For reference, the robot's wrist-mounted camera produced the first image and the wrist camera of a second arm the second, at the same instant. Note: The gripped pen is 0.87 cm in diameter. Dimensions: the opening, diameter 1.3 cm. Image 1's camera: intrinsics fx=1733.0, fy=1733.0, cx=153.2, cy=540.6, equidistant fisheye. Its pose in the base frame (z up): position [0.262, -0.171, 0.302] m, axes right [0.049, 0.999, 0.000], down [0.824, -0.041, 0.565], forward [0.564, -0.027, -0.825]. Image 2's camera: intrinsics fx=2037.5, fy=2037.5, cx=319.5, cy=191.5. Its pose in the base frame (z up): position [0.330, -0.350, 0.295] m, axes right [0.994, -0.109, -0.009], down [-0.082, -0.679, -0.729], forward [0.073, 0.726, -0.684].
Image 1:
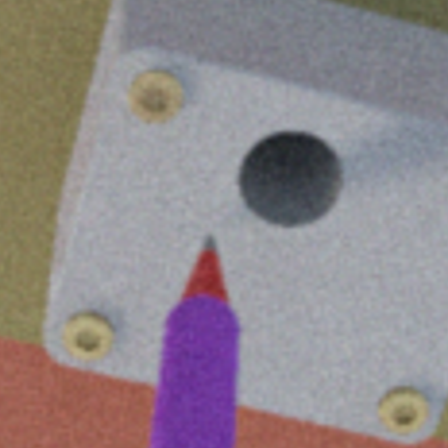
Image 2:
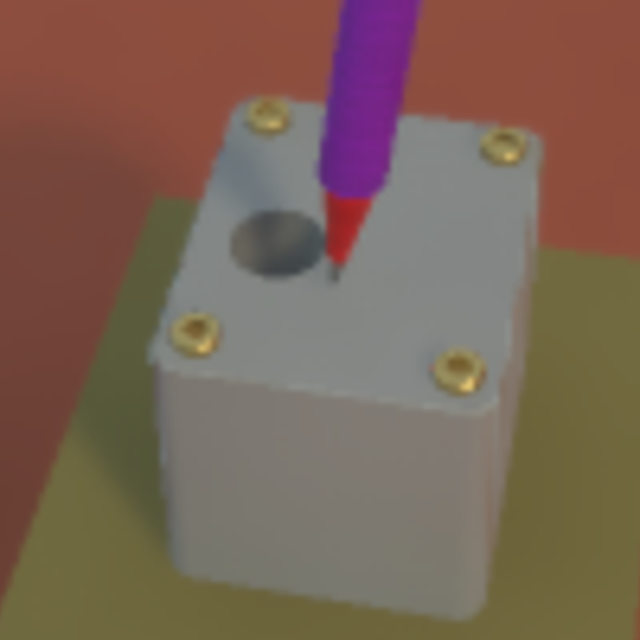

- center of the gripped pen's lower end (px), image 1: x=210, y=236
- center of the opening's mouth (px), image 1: x=291, y=179
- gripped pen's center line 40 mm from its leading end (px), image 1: x=193, y=431
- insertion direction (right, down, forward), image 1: [0.00, -0.56, 0.83]
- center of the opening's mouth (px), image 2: x=277, y=243
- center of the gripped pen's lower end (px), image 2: x=333, y=283
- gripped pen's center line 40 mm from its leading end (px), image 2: x=372, y=55
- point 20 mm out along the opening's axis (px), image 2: x=274, y=130
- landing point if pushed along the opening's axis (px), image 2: x=333, y=294
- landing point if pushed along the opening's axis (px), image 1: x=209, y=229
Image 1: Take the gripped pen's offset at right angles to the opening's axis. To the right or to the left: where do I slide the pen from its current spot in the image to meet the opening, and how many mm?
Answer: To the right, 11 mm
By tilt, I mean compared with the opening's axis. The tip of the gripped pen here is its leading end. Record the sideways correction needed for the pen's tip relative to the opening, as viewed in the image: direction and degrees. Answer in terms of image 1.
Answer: Left, 5°
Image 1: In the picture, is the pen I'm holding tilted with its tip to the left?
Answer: No
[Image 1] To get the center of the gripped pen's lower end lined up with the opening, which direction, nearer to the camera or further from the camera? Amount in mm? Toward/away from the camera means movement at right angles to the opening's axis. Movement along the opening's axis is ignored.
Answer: nearer, 5 mm
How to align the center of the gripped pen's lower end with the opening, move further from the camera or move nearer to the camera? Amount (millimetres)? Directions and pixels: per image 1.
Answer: nearer, 5 mm
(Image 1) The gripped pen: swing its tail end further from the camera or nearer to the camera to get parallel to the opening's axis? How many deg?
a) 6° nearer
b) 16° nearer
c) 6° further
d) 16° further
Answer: a
